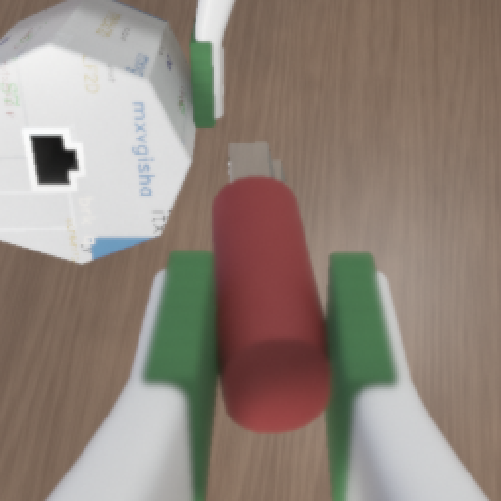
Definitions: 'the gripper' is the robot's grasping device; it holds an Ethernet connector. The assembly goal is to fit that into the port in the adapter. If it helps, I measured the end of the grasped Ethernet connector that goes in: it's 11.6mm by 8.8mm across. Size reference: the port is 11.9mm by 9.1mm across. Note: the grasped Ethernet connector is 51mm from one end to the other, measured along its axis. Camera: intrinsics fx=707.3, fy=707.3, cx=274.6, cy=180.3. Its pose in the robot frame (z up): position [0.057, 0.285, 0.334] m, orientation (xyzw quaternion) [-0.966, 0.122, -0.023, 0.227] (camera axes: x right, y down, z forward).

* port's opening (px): (50, 160)
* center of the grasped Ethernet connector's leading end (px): (248, 172)
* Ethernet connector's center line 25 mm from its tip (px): (259, 255)
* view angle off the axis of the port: 30°
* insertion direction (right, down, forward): [-0.05, -0.48, 0.88]
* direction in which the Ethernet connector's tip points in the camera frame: [-0.09, -0.48, 0.87]
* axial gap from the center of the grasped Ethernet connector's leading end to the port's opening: 24 mm
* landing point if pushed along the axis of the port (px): (247, 117)
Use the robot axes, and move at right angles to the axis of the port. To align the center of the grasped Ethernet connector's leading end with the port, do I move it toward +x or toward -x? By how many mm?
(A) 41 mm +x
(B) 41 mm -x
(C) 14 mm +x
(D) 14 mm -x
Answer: B
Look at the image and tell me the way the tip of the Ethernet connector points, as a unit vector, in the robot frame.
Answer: [0.10, 0.81, -0.57]
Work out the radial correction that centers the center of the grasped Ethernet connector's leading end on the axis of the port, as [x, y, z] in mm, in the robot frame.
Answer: [-41.0, 3.7, -5.7]
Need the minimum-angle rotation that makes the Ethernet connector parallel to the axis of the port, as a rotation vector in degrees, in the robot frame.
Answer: [0, -2, -2]
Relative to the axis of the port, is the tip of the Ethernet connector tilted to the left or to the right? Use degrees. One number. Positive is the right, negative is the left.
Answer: -3
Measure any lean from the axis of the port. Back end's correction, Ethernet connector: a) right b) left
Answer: b
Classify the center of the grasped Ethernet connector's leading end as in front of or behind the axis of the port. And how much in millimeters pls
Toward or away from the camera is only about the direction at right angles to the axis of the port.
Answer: in front, 21 mm
